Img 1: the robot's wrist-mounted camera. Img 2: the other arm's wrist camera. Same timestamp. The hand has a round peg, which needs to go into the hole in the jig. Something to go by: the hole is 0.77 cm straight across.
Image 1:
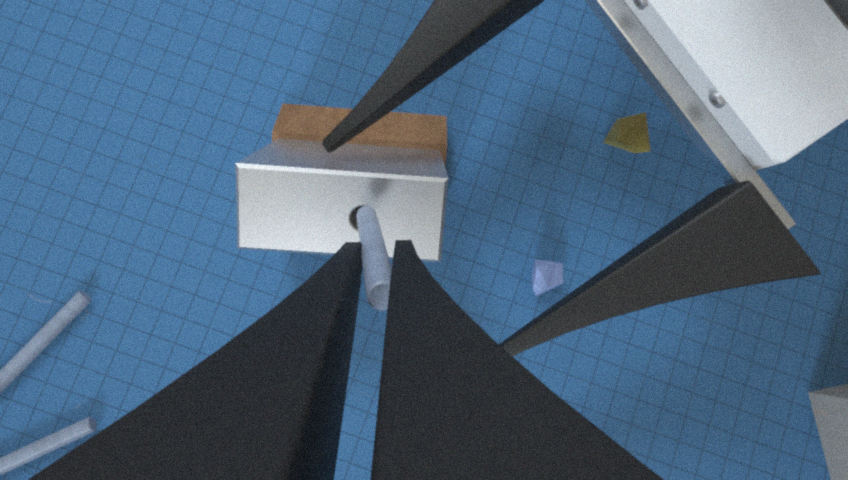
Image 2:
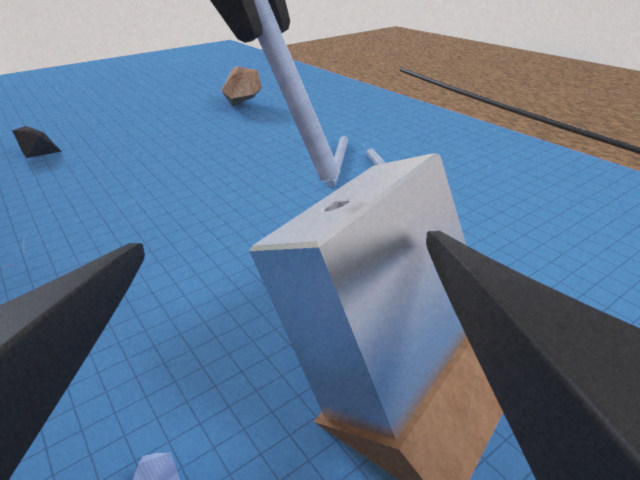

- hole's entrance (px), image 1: [362, 218]
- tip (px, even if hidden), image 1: [366, 215]
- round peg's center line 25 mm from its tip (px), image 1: [371, 238]
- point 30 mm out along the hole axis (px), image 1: [352, 250]
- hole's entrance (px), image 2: [335, 205]
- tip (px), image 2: [330, 177]
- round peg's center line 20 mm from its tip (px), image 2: [299, 105]
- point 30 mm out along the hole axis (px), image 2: [295, 98]
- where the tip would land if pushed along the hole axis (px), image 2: [341, 206]
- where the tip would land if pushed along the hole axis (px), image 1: [368, 208]

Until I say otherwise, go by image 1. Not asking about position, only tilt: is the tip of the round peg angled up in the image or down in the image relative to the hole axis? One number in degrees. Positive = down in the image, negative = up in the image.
2

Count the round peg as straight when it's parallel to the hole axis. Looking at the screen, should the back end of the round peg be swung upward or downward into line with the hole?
downward

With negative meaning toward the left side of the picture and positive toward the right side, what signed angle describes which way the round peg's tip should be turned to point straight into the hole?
+7°

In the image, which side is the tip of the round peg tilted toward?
Left

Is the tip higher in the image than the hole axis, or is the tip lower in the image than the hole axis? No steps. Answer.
higher

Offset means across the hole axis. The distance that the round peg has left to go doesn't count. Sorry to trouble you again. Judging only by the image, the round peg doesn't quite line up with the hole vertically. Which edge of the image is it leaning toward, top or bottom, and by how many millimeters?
Top, 3.1 mm
